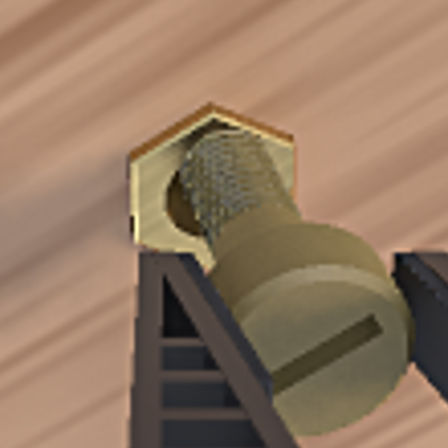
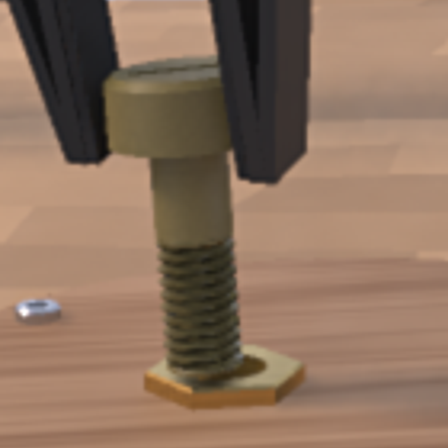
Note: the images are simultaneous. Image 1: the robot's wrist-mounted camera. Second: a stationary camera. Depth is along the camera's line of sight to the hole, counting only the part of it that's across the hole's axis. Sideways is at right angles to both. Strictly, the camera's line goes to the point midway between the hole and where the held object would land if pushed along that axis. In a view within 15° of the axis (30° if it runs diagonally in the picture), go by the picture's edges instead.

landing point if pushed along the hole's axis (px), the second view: (204, 375)
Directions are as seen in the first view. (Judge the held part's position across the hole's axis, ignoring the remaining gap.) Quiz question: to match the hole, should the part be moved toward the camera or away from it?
Away from it
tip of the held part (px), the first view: (224, 167)
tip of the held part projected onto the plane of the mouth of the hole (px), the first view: (222, 162)
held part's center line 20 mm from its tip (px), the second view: (192, 208)
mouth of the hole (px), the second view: (224, 366)
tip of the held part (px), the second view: (204, 365)
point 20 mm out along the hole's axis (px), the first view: (249, 296)
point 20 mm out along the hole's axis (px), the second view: (220, 211)
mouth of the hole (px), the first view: (214, 196)
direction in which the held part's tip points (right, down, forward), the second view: [0.10, 0.95, 0.31]
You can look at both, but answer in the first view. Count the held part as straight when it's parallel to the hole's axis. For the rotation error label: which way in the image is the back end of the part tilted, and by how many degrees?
Right, 2.7°
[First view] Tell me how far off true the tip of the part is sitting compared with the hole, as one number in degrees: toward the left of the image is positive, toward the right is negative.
2.7°
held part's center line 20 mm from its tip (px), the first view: (269, 263)
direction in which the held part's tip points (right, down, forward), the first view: [-0.05, -0.53, 0.85]
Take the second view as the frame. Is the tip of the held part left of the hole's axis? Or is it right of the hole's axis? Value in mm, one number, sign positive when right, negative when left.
-2
